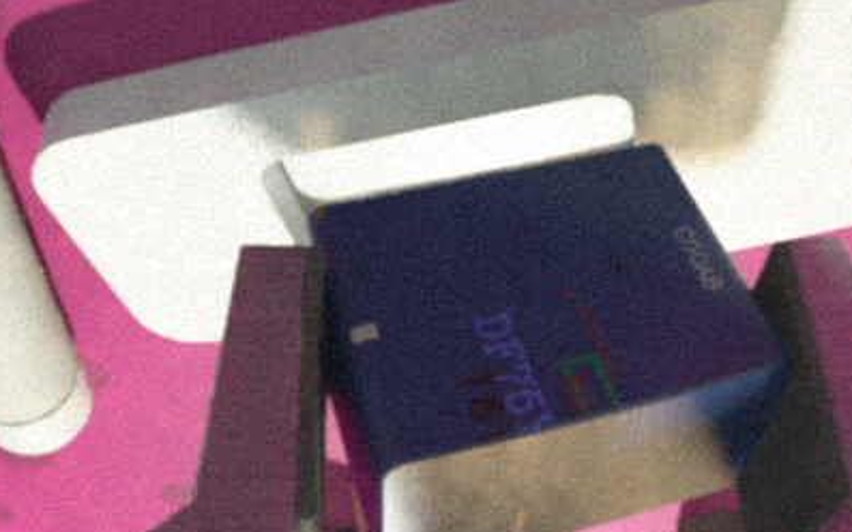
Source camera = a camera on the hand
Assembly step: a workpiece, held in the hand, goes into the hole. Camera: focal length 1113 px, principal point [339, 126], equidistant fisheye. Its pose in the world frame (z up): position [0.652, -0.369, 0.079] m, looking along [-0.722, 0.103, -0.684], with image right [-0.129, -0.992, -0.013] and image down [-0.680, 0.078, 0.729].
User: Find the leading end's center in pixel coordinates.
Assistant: [485, 245]
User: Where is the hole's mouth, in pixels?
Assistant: [460, 200]
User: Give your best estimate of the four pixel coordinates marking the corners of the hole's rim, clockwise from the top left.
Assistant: [249, 165], [628, 88], [651, 231], [321, 291]
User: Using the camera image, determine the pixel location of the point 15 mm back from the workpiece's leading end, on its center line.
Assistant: [538, 368]
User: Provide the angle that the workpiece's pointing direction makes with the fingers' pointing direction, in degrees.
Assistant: 14.7°
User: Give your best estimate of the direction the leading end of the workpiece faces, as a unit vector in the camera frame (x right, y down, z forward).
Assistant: [-0.23, -0.65, 0.73]
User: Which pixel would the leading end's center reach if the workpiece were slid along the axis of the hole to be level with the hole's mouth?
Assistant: [480, 181]
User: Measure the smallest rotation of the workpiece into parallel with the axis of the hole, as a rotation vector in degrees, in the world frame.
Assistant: [-14, -3, 0]
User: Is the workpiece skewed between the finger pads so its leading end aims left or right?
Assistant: Left
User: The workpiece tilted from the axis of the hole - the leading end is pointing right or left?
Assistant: Left
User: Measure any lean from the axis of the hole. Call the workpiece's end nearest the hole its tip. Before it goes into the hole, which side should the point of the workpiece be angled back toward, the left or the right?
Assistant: It should be angled back toward the right.
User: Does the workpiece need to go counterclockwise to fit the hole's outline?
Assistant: Yes
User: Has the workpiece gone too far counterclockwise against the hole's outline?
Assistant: No
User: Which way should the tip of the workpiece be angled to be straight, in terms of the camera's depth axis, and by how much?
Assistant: Toward the camera, 3.1°
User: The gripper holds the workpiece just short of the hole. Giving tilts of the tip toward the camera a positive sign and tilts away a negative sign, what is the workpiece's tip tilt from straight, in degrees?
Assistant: -3.1°
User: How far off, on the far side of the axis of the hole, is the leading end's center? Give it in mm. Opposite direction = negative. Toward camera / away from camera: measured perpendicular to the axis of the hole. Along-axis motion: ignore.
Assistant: -2.7
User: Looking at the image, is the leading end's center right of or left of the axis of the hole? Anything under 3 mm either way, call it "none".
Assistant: none
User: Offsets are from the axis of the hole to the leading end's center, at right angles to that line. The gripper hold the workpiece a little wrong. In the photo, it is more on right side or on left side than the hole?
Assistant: Right side
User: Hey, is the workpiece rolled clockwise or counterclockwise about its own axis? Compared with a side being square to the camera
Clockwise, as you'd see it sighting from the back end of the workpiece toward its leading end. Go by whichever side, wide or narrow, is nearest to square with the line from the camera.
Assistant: Clockwise
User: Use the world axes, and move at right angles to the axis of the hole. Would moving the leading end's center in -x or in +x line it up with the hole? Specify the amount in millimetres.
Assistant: -x, 2.8 mm
